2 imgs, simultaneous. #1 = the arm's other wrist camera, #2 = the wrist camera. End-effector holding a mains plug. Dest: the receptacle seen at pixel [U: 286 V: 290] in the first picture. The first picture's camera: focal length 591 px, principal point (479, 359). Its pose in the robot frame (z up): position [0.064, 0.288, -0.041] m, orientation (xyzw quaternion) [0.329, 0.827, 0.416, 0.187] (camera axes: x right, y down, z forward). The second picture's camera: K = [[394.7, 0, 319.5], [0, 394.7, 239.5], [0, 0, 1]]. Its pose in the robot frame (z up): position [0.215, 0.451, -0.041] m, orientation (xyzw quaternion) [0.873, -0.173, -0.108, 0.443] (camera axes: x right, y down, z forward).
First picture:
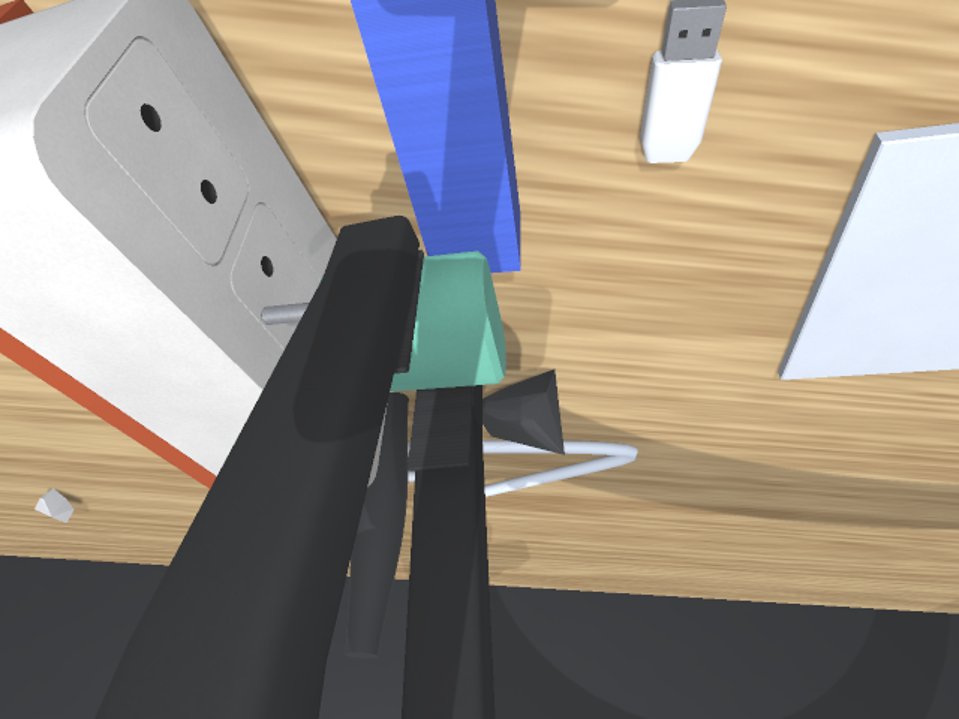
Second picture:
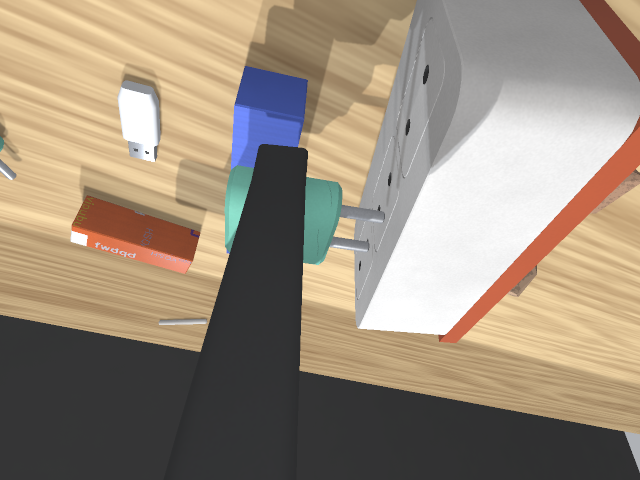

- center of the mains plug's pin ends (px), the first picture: (282, 340)
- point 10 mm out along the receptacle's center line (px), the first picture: (319, 284)
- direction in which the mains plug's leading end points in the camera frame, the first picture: [-0.98, 0.08, 0.16]
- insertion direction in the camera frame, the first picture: [-0.96, 0.13, 0.23]
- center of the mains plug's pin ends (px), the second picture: (375, 233)
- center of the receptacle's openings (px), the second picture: (383, 196)
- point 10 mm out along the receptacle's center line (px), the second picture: (359, 193)
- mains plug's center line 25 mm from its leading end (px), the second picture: (310, 223)
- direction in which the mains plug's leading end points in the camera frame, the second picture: [0.98, 0.15, 0.13]
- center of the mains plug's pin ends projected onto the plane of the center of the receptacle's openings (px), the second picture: (386, 234)
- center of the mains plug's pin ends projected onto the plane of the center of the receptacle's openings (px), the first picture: (267, 342)
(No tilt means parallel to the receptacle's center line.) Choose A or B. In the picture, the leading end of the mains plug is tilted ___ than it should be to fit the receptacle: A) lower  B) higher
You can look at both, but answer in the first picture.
B
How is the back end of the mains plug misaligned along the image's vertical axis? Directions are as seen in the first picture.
Tilted down
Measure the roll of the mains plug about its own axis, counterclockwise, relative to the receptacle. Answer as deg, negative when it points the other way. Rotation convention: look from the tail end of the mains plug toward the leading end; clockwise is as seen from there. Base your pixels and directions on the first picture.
0
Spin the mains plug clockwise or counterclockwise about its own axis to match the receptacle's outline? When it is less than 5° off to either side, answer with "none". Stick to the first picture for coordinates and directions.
none
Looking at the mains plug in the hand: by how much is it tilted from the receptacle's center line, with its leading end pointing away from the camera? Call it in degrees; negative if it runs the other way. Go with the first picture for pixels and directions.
-4
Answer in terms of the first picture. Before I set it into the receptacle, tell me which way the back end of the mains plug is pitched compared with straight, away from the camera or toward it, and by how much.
Away from the camera by 4°
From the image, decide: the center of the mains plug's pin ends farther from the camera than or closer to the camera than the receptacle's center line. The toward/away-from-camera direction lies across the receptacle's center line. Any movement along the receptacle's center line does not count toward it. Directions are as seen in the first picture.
closer
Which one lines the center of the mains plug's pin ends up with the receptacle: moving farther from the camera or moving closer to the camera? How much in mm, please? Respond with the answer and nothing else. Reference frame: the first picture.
13.6 mm farther
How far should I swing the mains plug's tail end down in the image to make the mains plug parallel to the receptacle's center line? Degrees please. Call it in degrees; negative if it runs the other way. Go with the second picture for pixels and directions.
4
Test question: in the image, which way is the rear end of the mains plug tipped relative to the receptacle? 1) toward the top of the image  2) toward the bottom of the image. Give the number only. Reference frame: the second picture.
1
